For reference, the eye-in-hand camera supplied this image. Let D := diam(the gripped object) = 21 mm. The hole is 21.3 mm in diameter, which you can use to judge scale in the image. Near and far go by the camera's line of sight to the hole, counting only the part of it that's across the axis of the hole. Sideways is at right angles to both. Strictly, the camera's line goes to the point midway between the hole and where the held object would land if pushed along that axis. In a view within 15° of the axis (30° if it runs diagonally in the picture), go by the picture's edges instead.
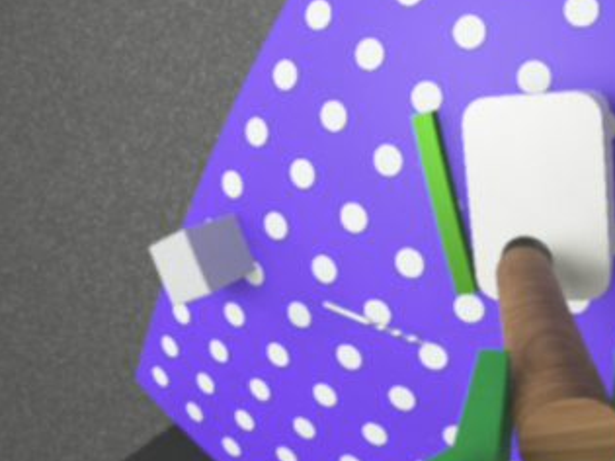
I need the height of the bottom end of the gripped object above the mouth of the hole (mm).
9.3 mm
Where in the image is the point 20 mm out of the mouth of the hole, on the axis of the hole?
(515, 279)
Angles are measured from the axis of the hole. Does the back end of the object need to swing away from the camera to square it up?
Yes
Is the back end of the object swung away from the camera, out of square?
No
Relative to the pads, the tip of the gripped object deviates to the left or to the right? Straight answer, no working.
Left
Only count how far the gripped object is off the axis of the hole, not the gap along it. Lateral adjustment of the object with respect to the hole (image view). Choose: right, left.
Left
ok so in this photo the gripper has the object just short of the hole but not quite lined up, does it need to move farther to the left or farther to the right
farther to the left
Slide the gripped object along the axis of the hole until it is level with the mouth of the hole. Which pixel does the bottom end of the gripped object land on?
(528, 265)
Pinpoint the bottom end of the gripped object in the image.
(523, 273)
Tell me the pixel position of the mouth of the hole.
(526, 261)
